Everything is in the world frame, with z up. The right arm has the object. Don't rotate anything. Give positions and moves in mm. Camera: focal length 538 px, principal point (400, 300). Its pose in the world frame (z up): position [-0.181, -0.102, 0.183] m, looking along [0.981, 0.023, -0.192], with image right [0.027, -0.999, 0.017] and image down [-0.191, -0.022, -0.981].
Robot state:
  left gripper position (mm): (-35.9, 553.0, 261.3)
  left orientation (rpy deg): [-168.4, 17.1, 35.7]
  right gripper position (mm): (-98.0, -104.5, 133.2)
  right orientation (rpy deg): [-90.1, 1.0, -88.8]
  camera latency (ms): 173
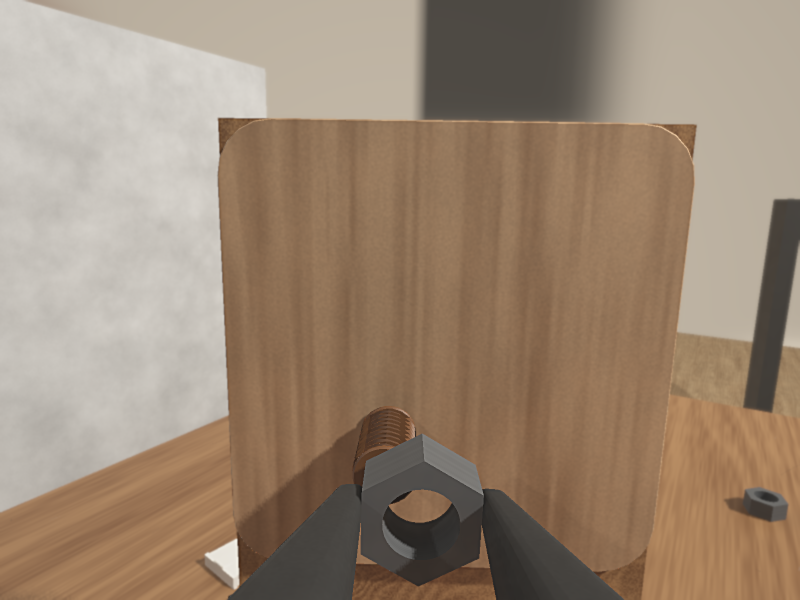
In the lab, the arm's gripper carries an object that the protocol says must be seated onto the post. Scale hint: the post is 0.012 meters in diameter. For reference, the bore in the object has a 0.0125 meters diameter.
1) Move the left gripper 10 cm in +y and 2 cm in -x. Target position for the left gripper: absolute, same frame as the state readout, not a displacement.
(-55.9, 653.0, 261.3)

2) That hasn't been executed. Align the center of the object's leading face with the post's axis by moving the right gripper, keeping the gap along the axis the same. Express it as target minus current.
(0.0, 6.4, 1.6)

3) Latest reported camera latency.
173 ms
